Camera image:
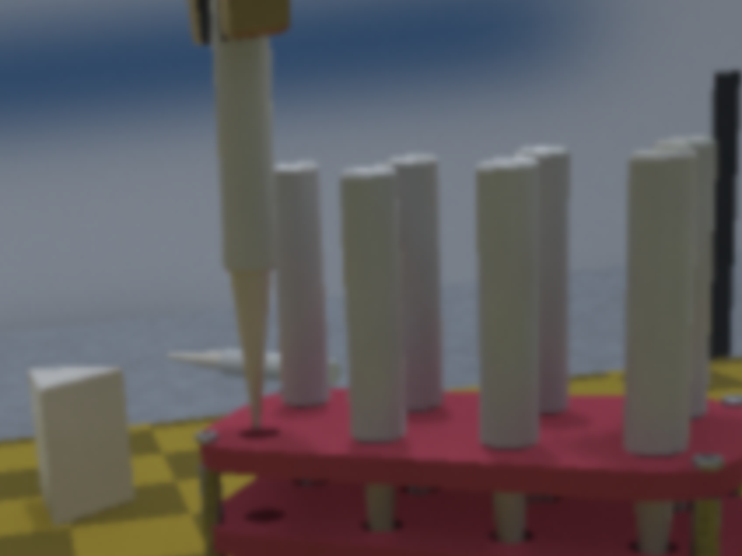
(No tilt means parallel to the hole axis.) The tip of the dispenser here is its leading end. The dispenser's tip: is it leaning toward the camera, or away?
away

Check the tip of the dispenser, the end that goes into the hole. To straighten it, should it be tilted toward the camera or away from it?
Toward the camera
